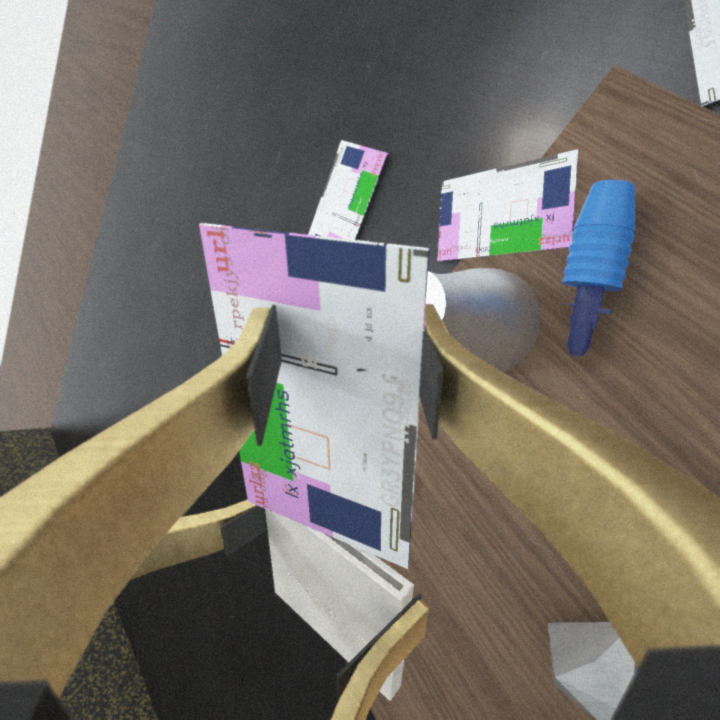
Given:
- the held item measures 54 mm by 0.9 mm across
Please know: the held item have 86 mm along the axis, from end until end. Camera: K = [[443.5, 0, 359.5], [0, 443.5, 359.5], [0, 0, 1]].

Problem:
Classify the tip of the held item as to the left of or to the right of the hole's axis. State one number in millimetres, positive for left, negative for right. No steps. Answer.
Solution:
3

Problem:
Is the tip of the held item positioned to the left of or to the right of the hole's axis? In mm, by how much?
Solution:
3 mm left

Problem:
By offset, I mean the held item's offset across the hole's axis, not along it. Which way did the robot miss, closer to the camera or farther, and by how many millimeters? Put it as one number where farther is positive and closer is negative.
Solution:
-7 mm

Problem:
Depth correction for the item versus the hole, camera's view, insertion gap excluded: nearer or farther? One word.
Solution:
farther

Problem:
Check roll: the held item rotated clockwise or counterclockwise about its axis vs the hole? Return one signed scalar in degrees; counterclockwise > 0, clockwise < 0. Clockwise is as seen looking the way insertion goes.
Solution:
13

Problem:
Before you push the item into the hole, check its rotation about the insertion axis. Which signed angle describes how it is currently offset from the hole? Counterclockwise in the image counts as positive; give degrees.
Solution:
+13°

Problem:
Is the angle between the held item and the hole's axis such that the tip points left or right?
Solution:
Right

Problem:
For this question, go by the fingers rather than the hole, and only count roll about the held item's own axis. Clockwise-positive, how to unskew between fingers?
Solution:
-29°

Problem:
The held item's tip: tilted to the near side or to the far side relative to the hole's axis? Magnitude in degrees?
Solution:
2 degrees to the near side

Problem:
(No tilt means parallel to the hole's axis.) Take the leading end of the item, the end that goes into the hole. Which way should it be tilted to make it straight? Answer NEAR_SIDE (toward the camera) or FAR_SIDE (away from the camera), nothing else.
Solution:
FAR_SIDE
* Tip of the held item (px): [322, 531]
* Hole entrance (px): [330, 533]
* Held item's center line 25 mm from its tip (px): [317, 466]
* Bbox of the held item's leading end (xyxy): [251, 501, 404, 567]
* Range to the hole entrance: 15.1 cm
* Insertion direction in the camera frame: [-0.02, 0.87, 0.50]
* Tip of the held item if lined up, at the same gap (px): [330, 513]
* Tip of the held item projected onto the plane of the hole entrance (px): [322, 552]
